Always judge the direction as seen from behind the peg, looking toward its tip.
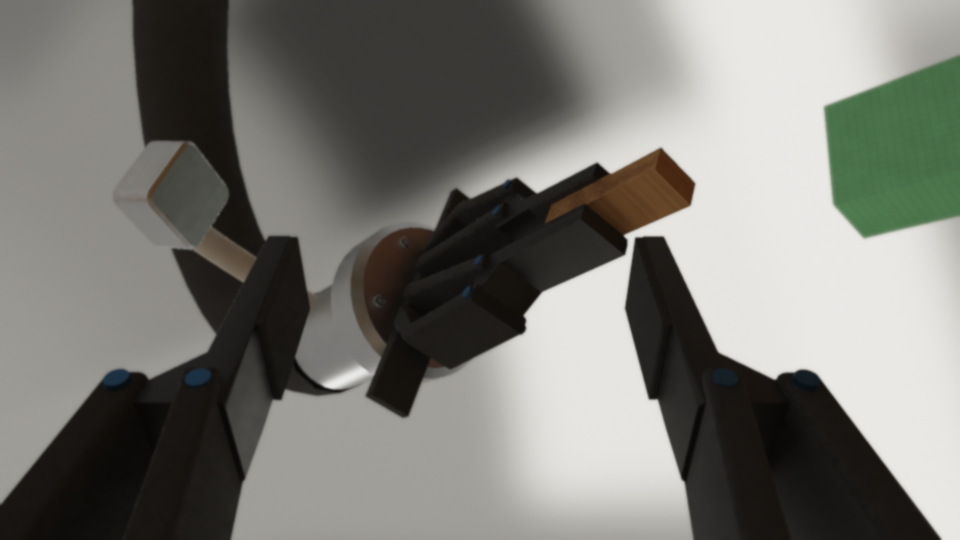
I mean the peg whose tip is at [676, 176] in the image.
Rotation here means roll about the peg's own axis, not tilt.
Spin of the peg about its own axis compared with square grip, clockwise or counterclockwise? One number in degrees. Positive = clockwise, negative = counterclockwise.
-4
